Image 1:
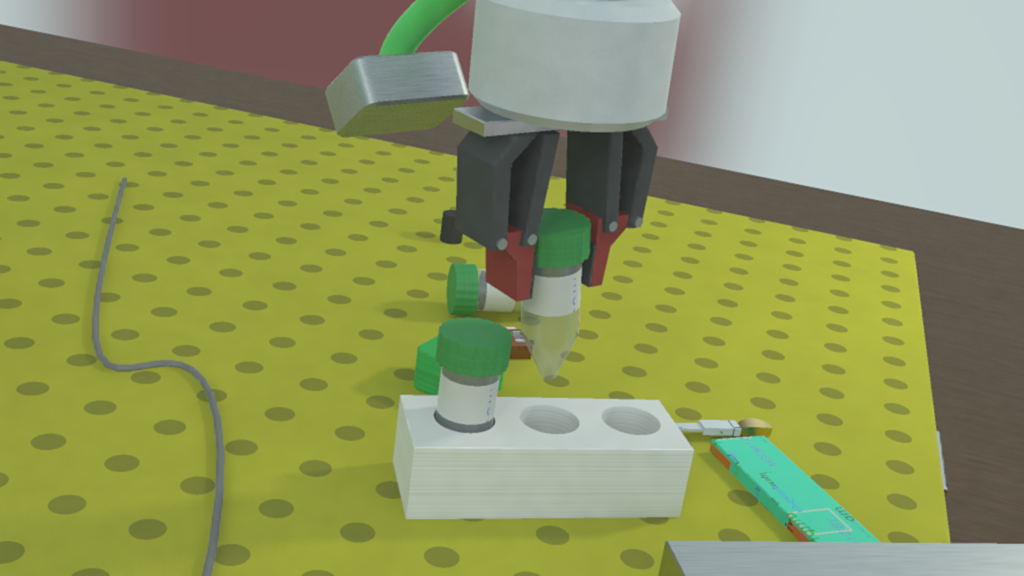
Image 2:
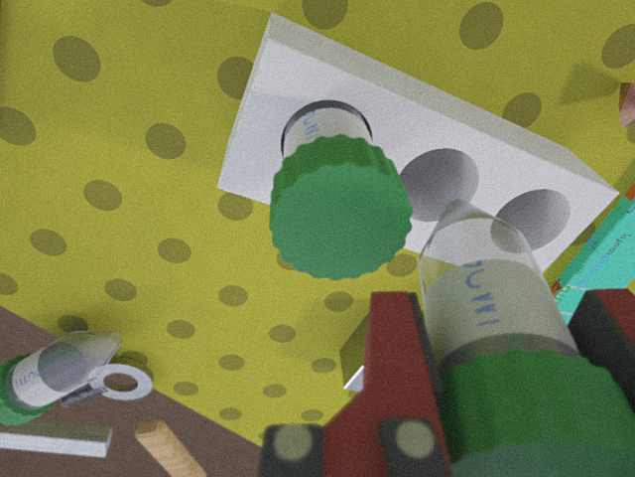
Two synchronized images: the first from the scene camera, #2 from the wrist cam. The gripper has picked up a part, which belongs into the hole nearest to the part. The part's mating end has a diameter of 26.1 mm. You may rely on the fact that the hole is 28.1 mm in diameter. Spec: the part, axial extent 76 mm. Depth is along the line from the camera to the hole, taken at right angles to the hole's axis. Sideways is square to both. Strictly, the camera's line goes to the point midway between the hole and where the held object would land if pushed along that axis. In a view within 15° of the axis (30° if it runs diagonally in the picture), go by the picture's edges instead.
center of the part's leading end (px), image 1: [548, 375]
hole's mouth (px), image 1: [549, 419]
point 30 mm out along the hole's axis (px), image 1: [558, 360]
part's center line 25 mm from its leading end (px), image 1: [549, 327]
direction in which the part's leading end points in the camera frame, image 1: [-0.01, 0.89, 0.45]
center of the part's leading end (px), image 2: [457, 208]
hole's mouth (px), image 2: [436, 187]
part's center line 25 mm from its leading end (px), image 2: [474, 266]
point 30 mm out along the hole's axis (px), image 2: [467, 243]
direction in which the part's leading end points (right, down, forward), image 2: [0.10, -0.61, 0.79]
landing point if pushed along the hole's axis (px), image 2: [437, 174]
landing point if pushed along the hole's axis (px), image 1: [542, 414]

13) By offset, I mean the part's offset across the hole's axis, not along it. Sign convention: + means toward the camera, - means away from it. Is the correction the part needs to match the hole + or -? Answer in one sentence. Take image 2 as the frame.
The correction is -.

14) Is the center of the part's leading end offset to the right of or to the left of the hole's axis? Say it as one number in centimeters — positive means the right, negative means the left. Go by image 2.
0.2

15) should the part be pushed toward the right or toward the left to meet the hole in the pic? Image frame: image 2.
toward the left

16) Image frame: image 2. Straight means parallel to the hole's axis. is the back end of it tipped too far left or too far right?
left

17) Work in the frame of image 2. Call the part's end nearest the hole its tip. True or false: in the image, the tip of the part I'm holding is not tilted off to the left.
True
